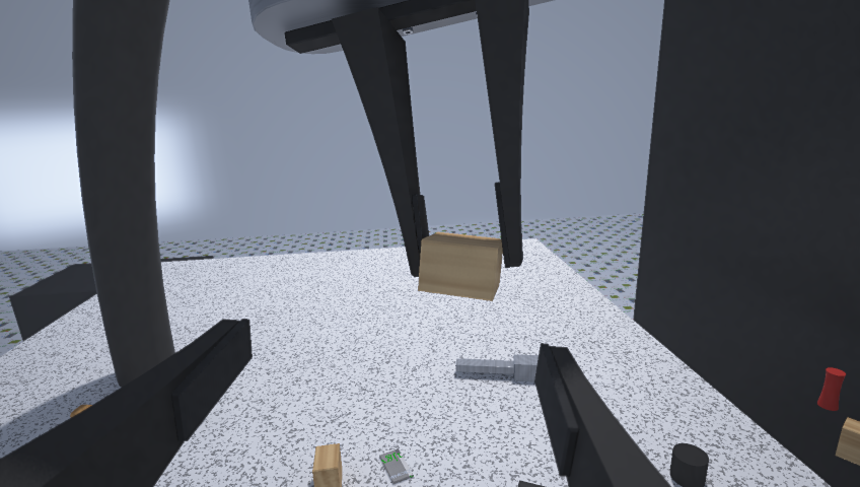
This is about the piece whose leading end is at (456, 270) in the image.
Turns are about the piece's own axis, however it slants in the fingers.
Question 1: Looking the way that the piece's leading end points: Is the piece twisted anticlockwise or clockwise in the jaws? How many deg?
Anticlockwise, 13°
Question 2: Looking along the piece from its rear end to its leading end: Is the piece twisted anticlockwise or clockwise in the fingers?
Anticlockwise
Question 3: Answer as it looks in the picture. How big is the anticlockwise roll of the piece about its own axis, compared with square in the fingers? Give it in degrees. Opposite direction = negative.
-13
